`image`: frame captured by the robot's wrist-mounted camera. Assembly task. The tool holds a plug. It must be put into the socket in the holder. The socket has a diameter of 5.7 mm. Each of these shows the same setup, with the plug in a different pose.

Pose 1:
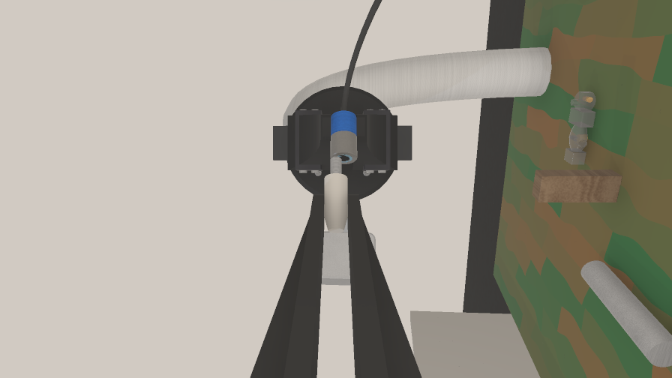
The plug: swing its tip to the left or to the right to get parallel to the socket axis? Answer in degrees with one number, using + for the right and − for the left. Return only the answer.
0
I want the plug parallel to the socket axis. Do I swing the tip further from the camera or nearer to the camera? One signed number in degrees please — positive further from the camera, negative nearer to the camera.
-1
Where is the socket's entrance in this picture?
[343, 158]

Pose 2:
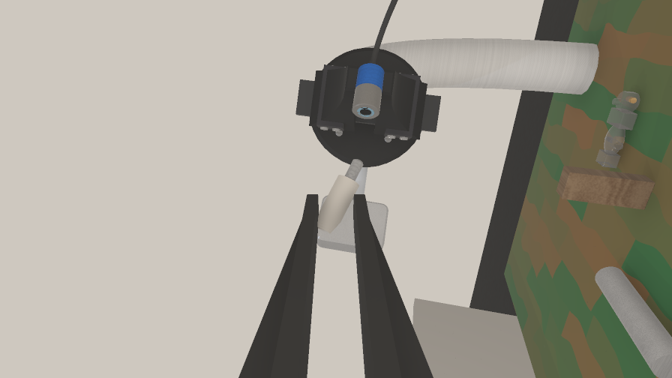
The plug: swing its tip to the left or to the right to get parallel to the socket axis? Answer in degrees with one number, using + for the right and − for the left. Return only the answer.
-19
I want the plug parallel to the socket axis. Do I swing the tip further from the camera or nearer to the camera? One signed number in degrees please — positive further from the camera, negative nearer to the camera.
7
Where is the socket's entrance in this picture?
[365, 112]

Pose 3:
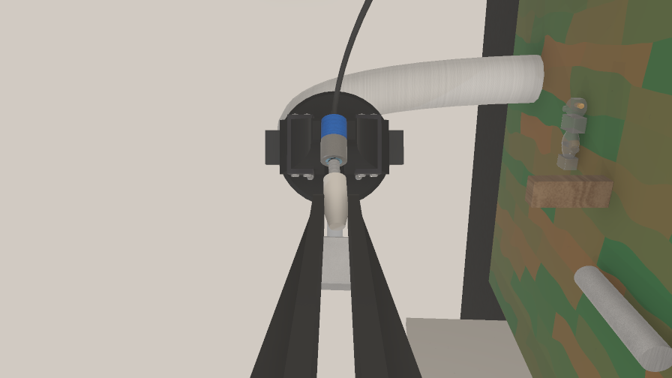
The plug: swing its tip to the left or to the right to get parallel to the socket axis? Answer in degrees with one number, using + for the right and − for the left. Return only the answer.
2
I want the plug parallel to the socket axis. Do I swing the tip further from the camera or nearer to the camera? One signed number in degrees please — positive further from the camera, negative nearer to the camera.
-10
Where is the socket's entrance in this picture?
[333, 161]

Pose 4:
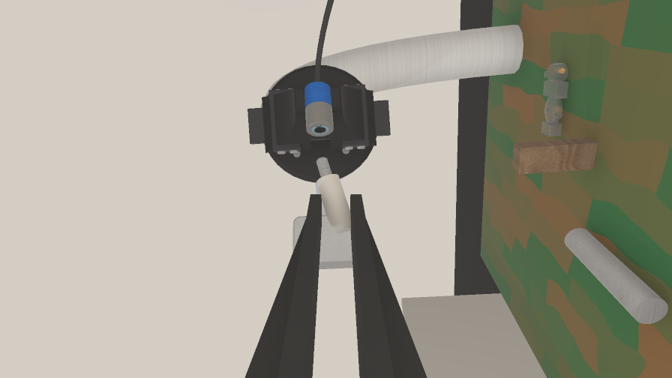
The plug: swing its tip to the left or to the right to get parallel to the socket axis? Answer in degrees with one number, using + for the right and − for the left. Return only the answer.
12
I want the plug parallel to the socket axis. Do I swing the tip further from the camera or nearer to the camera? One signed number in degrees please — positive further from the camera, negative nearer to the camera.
3
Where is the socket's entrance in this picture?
[320, 129]

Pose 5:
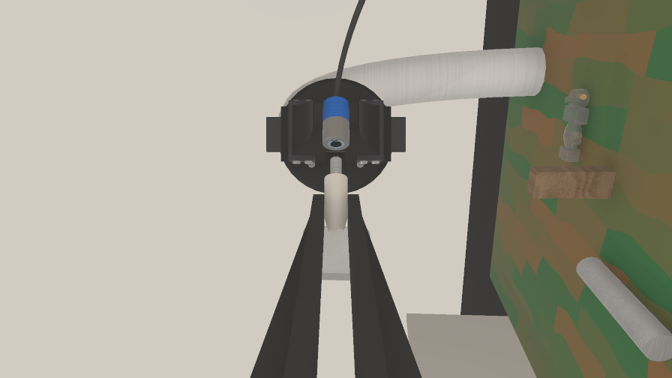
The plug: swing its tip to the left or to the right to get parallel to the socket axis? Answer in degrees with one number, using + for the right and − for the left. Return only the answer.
0
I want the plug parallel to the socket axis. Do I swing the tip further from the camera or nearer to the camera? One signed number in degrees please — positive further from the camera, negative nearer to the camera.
0
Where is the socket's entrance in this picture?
[335, 144]

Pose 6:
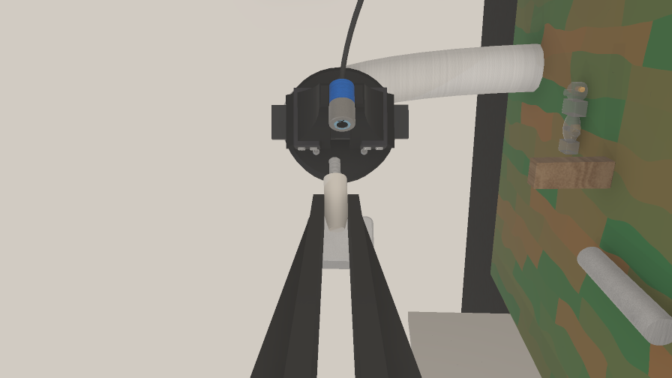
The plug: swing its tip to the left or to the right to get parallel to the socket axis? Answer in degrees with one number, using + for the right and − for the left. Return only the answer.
1
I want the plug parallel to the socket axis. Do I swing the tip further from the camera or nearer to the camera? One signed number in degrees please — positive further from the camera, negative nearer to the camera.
-2
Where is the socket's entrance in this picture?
[342, 124]
